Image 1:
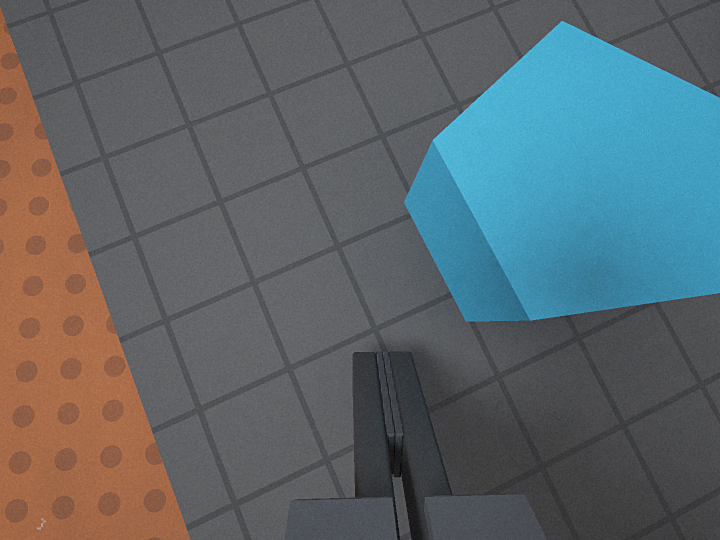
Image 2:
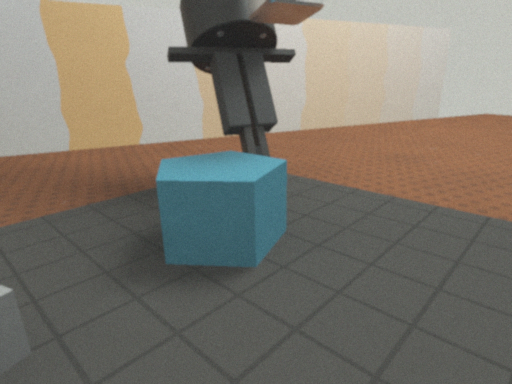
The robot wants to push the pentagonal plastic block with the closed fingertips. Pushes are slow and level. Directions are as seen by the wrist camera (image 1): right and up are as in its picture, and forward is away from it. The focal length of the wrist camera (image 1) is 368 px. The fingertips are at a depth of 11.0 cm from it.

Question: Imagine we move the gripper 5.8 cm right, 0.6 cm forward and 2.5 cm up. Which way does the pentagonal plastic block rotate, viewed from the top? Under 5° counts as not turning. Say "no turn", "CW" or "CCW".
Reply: CCW

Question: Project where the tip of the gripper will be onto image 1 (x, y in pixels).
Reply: (564, 285)

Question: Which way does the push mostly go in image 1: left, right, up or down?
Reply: right

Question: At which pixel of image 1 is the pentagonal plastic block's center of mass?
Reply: (547, 201)
